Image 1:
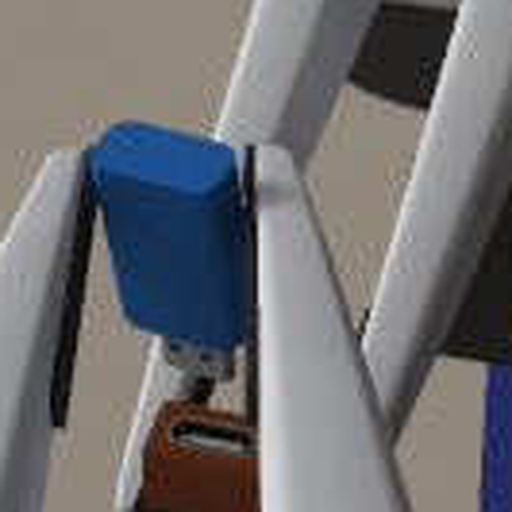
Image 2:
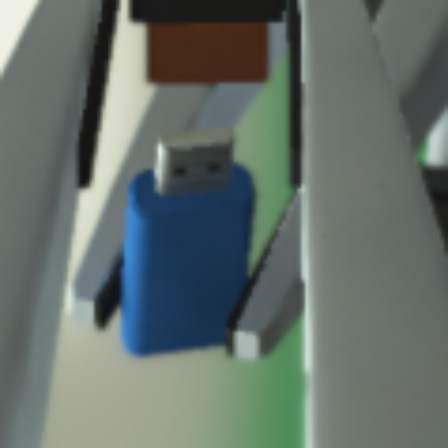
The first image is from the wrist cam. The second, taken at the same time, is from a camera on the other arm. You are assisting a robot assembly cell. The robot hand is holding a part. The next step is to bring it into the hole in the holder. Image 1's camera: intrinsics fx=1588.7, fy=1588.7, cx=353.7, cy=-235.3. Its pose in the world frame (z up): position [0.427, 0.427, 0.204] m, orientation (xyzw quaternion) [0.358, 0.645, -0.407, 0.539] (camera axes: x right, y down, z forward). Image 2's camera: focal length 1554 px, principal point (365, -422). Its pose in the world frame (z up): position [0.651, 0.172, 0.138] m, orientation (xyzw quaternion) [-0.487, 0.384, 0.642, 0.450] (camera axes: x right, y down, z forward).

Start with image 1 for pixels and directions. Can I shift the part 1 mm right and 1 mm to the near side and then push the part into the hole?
No. Swing the part's rear end 6° right and 3° to the far side, pivoting on its leading end. Roll it 11° counterclockwise, as seen from its rear end. Then make that move, and slide it straight in.
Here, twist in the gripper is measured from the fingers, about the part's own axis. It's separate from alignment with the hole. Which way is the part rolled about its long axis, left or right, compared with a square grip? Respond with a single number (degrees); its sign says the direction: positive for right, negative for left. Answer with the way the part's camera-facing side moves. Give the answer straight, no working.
-28
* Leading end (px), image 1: (200, 365)
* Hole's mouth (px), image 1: (211, 436)
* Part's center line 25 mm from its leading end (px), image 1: (166, 179)
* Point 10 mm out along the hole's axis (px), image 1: (208, 363)
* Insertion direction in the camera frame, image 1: [-0.01, 0.91, 0.41]
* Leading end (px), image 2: (197, 136)
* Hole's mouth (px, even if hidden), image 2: (208, 63)
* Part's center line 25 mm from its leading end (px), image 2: (182, 308)
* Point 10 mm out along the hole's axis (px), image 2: (208, 142)
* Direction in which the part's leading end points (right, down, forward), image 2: [0.11, -0.92, -0.39]
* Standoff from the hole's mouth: 9 mm
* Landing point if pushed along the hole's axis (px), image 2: (197, 67)
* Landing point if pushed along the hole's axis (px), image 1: (203, 429)
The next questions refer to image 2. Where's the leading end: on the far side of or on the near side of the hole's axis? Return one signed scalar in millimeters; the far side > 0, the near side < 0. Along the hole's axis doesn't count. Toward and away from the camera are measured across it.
-1
